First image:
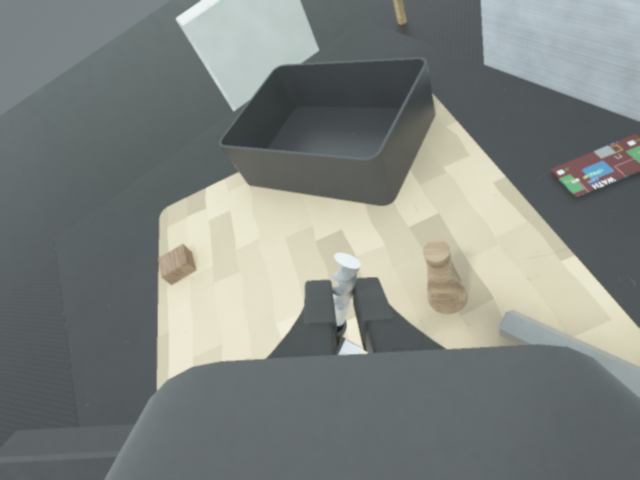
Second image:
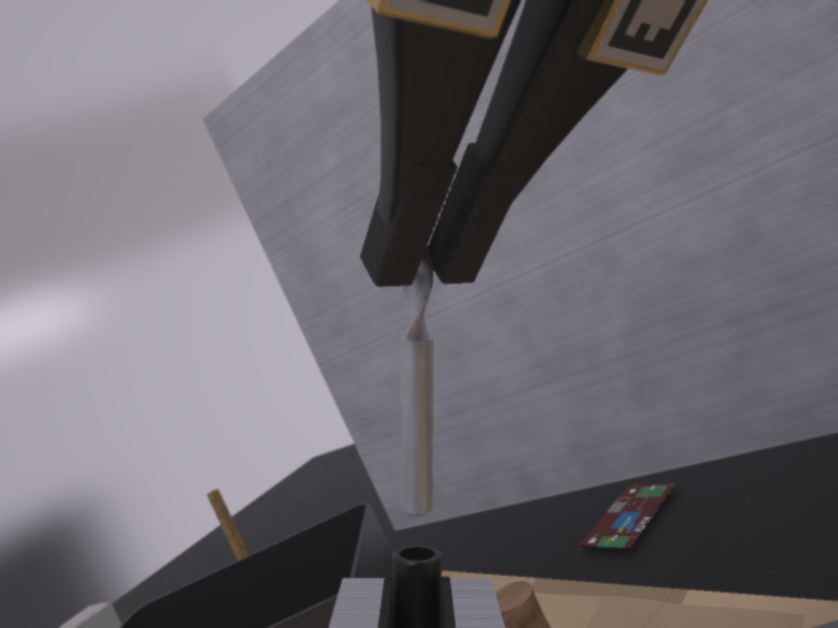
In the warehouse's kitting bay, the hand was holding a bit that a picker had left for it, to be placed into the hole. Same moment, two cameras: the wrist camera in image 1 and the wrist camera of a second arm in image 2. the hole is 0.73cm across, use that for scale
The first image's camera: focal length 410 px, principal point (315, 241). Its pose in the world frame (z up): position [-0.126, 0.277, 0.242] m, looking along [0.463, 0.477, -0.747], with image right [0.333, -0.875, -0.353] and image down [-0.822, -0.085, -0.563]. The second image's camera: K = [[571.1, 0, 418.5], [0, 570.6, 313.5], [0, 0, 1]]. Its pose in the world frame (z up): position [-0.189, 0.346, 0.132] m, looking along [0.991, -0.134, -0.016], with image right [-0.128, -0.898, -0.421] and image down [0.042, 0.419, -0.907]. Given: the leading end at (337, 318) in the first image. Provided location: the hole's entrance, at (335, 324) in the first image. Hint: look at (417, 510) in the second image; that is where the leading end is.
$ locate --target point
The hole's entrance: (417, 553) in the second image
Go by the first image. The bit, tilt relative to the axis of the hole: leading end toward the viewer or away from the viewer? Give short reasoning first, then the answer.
If it were straight, the bit would be seen about 19° from end-on
It's seen about 9° from end-on
Its rear end leans 19 - 9 = 10° toward the viewer, so its leading end points away from the viewer
Answer: Away
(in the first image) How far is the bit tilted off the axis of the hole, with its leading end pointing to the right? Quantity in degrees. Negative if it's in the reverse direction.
1
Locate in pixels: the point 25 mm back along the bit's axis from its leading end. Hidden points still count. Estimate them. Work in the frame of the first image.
(339, 306)
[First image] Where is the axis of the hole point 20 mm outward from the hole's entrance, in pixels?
(340, 309)
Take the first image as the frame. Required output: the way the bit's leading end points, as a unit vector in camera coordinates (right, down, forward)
[0.02, 0.34, 0.94]
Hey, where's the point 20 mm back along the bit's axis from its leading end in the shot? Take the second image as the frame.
(417, 416)
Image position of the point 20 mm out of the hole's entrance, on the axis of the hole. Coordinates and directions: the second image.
(417, 455)
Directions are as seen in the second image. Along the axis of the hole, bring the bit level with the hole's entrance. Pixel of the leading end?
(417, 553)
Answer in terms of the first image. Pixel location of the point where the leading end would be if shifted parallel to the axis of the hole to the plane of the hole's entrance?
(335, 324)
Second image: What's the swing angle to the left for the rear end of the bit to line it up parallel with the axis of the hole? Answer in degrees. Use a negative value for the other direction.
0
